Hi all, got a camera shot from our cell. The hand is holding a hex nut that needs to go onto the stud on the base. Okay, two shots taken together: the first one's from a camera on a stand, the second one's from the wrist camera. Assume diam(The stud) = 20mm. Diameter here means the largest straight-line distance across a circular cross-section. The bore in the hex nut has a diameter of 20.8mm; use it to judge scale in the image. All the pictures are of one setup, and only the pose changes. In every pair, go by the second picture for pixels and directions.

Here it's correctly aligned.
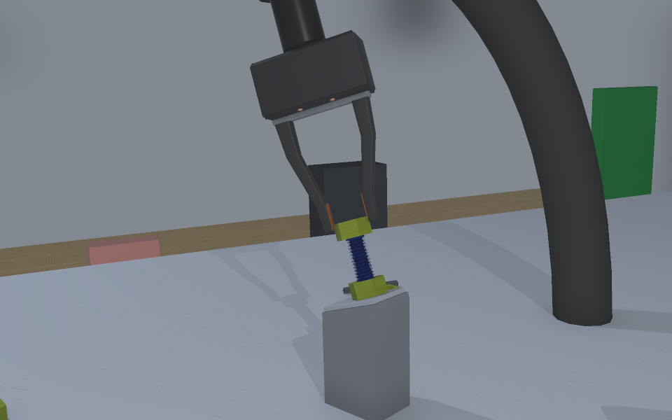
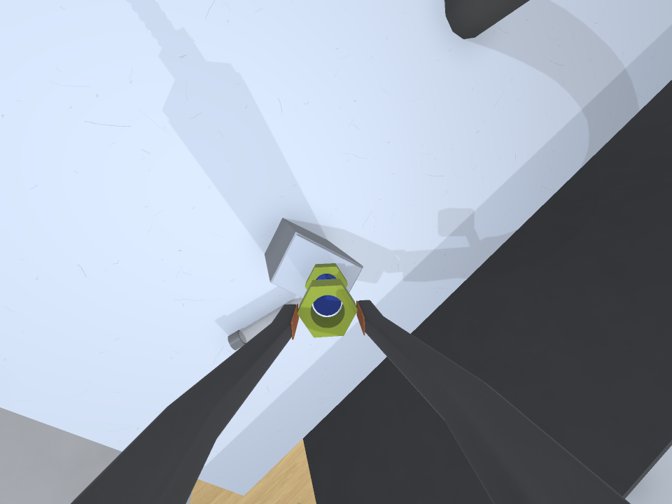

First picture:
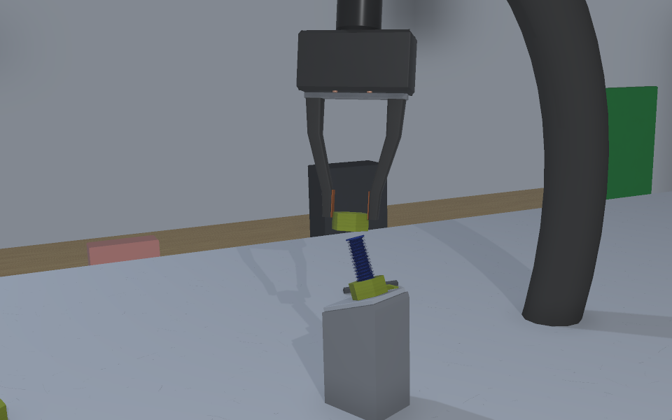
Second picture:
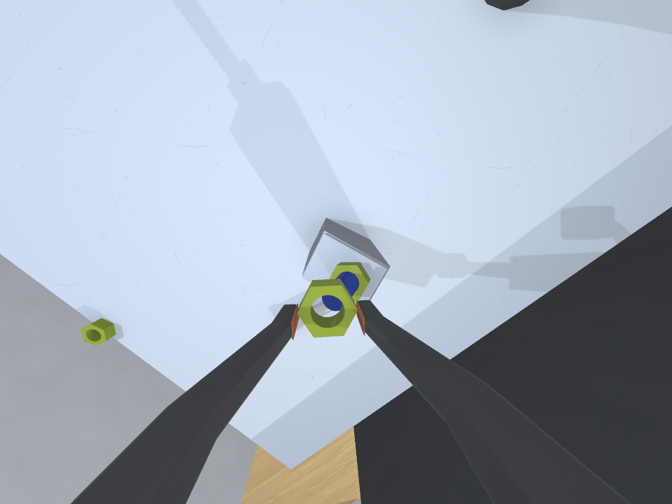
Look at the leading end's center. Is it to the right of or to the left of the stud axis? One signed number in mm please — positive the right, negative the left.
-3

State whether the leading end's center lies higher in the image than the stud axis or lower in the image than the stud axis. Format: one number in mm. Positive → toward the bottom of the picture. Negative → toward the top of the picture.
1

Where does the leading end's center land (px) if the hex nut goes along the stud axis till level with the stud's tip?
[330, 298]

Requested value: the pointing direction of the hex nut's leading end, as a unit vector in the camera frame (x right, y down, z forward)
[-0.05, -0.13, 0.99]

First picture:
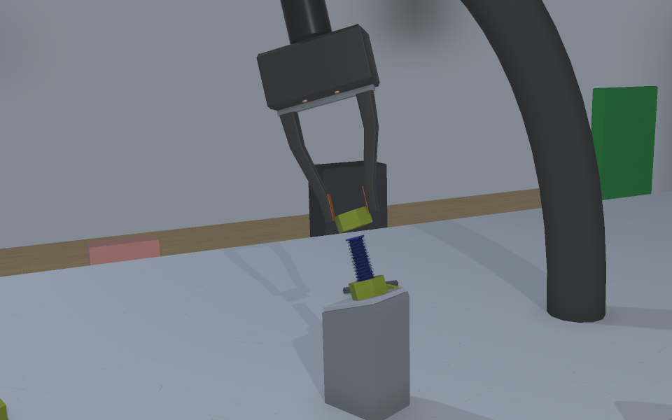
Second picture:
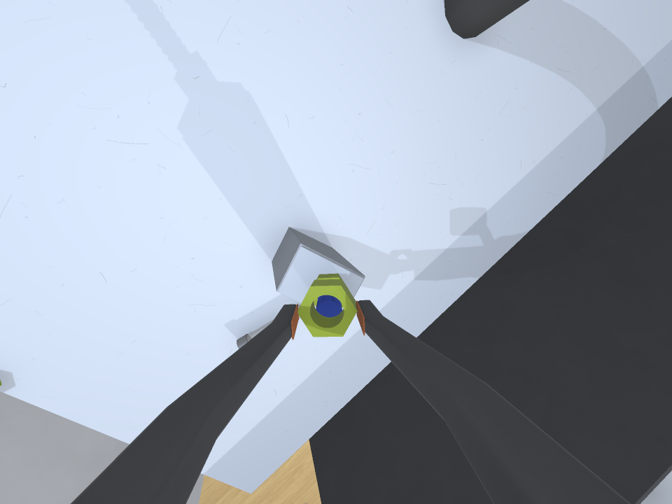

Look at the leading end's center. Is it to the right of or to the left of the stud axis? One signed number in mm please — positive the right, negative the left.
0

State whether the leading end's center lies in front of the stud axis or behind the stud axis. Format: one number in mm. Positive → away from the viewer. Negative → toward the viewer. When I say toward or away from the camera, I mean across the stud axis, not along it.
-11

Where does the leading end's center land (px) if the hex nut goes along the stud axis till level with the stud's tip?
[329, 298]

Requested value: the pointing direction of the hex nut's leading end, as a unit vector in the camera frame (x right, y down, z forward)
[0.06, -0.11, 0.99]
